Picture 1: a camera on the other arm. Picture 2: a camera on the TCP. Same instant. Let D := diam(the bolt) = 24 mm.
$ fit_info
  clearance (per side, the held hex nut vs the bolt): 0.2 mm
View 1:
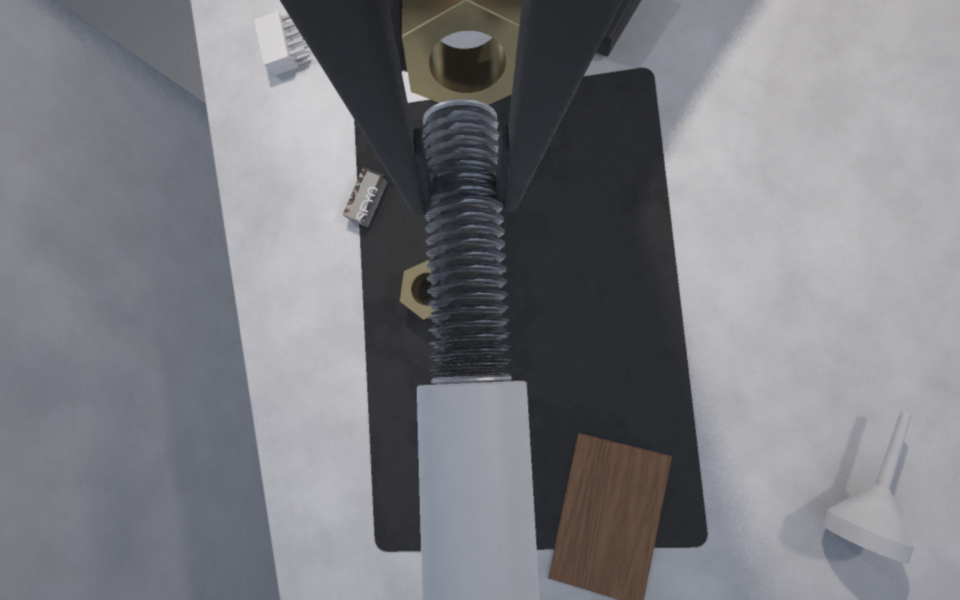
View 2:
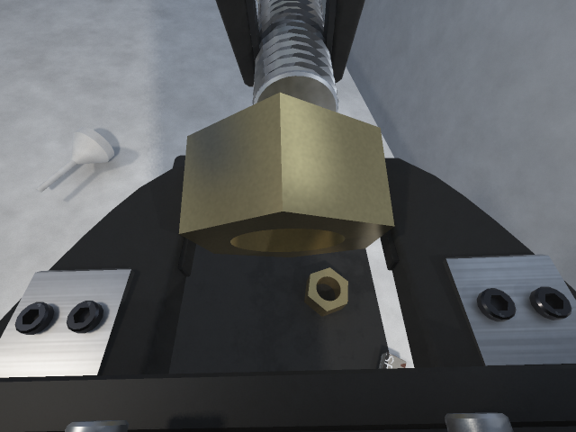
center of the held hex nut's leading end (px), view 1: (467, 64)
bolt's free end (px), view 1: (459, 117)
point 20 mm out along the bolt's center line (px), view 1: (457, 58)
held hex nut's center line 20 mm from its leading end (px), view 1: (465, 18)
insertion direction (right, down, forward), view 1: [0.04, 0.99, -0.16]
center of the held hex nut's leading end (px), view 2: (285, 157)
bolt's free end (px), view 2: (295, 113)
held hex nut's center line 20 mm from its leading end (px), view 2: (287, 240)
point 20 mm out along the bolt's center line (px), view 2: (299, 170)
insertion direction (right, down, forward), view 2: [-0.02, -0.86, 0.51]
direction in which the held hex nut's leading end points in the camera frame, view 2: [-0.03, -0.96, 0.29]
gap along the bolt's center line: 17 mm
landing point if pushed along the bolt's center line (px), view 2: (284, 109)
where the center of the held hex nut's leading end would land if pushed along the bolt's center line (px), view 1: (469, 114)
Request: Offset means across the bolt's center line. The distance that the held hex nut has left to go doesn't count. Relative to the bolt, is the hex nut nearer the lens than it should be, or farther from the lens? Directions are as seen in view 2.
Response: Nearer
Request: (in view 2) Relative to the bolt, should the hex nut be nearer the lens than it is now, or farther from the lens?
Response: Farther
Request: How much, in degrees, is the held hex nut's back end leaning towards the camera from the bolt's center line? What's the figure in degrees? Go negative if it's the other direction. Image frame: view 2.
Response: -14
